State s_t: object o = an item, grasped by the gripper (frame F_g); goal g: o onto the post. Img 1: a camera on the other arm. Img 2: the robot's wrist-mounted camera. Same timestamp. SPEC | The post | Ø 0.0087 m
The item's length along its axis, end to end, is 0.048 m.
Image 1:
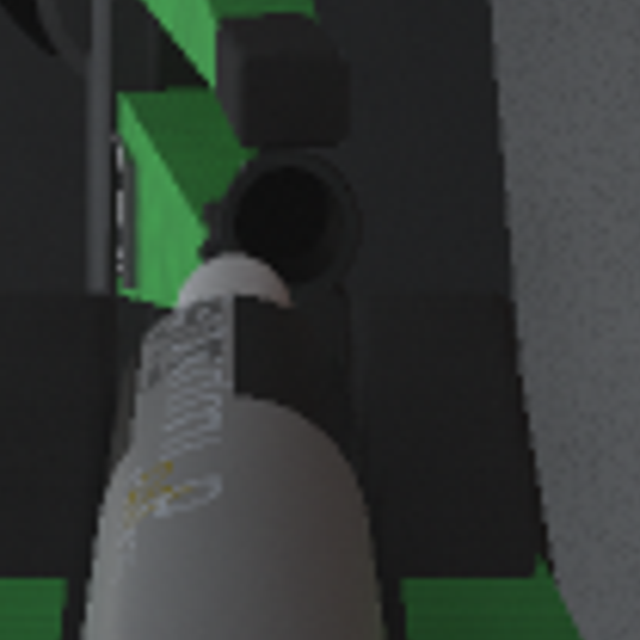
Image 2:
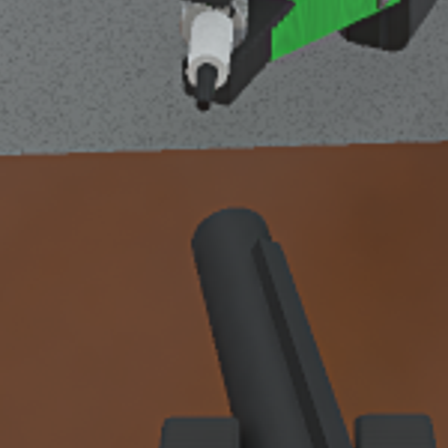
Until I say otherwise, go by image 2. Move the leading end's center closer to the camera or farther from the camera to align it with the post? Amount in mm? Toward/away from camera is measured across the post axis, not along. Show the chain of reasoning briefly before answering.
Image 2: leading end at (229, 237), post at (203, 105)
Image 1: leading end at (289, 225), post at (233, 262)
Let g be the gap along the axis, d the offset away from image 2's camera, and s the offset to the right in image 2
s ≈ 6.5 mm
In image 2 it looks 19.8 mm out along the axis: 0.57 g + 0.82 d - 0.03 s = 19.8
In image 1 it looks 4.8 mm across the axis (right is positive): 0.99 d + 0.12 s = 4.8
Solving: g = 29.2 mm, d = 4.1 mm
Answer: 4.1 mm closer
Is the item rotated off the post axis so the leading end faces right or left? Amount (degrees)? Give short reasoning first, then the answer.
Leading end at (229, 237)
30 mm back along its center line: (275, 392)
If it were straight, that would be at (218, 397)
The difference has a component of 55.8 px right
At about 7.66 px/mm, that's 55.8 / 7.66 = 7.3 mm
Its back end leans asin(7.3 / 30) = 14° that way, so its leading end points left
Answer: 14° left
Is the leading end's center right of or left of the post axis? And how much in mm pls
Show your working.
Leading end at (229, 237), post at (203, 105)
Gap along the axis ≈ 29.3 mm
Pushed straight on, it lands at (237, 127)
Its miss has a component of 35.6 px right
Scale that way ≈ 5.48 px/mm
Offset = 35.6 / 5.48 = 6.5 mm
Answer: 6.5 mm right
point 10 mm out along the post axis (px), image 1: (233, 221)
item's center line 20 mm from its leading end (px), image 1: (286, 217)
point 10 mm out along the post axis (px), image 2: (199, 138)
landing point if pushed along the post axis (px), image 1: (300, 349)
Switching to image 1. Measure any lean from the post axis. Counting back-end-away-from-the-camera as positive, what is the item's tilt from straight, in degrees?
14 degrees
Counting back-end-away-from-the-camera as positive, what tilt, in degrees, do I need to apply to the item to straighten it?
-14 degrees
